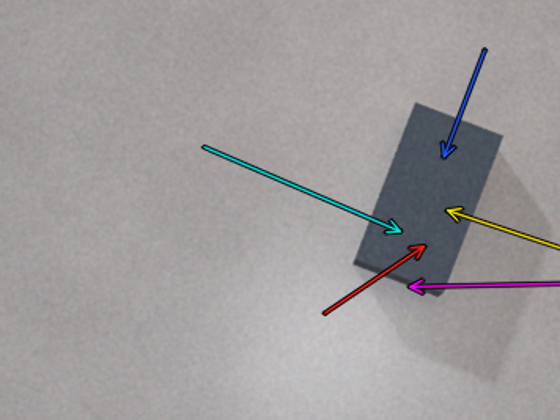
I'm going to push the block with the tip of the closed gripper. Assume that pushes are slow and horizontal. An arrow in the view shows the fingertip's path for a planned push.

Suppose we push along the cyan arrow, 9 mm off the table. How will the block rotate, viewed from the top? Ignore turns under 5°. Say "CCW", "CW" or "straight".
CCW
